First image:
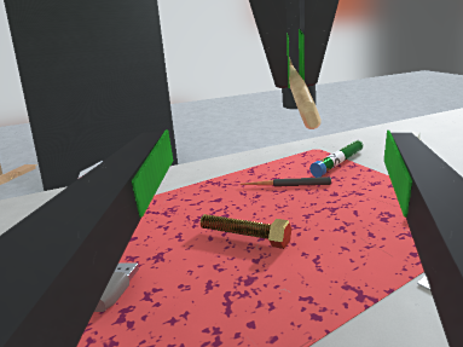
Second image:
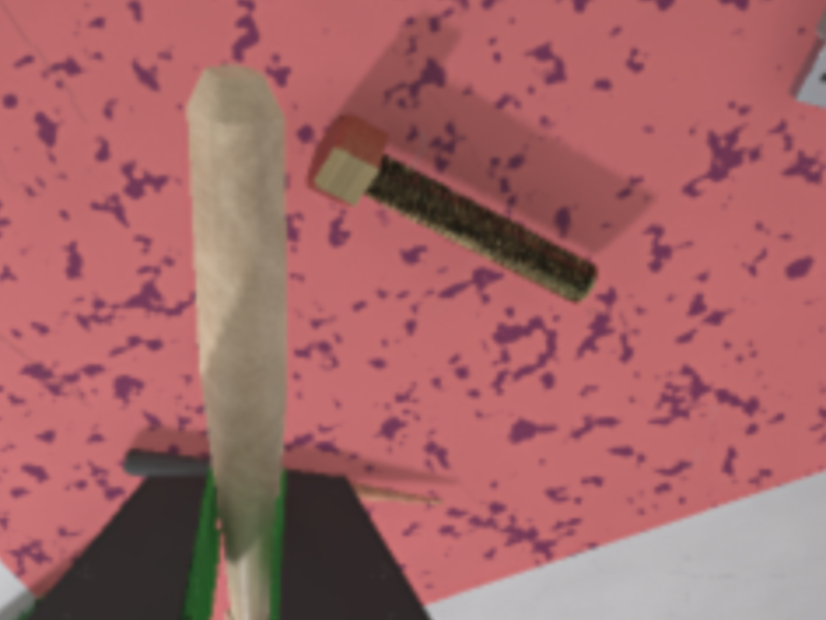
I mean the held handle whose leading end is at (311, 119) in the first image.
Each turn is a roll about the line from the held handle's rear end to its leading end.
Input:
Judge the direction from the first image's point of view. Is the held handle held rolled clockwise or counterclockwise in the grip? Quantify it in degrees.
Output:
counterclockwise, 19 deg
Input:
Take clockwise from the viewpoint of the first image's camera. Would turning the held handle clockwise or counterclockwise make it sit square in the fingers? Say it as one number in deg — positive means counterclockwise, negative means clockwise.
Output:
-19
